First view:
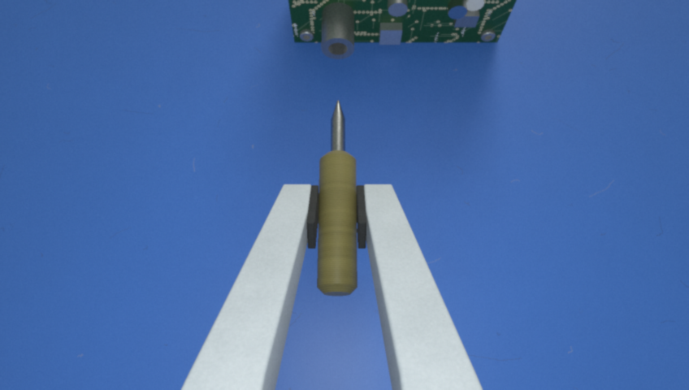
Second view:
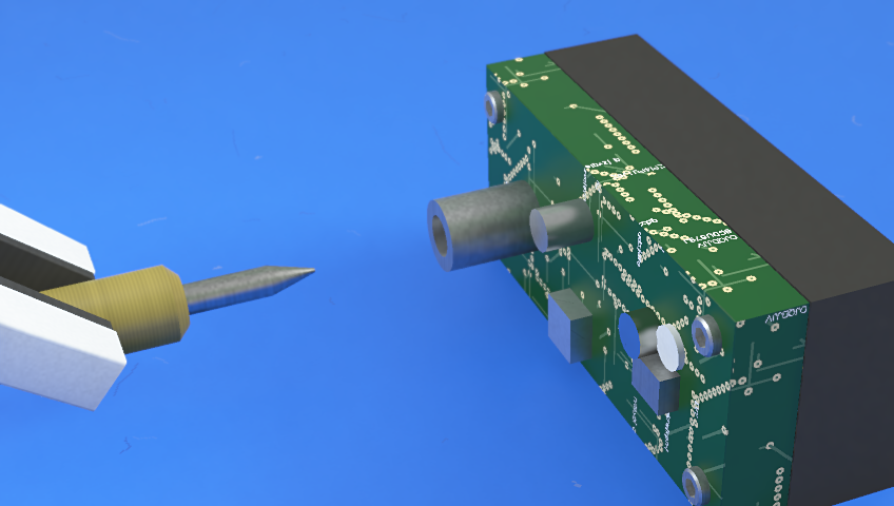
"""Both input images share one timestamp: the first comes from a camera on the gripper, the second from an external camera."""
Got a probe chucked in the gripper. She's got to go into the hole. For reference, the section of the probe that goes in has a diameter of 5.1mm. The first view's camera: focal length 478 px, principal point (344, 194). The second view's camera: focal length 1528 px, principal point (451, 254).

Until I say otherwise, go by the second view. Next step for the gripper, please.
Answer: Move the probe 0.8 mm up in the image. Then push it straight in.
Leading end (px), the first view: (338, 100)
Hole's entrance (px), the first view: (337, 48)
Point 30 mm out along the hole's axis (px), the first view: (337, 120)
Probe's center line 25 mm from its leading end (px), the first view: (337, 165)
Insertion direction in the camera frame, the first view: [0.00, -0.93, 0.36]
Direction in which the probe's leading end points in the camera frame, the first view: [0.00, -0.93, 0.36]
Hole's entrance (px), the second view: (439, 236)
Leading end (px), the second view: (314, 270)
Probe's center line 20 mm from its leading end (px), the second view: (192, 298)
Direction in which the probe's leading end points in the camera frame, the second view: [0.93, -0.22, 0.29]
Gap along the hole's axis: 21.7 mm
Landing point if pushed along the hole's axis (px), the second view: (440, 241)
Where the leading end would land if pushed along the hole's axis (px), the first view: (338, 50)
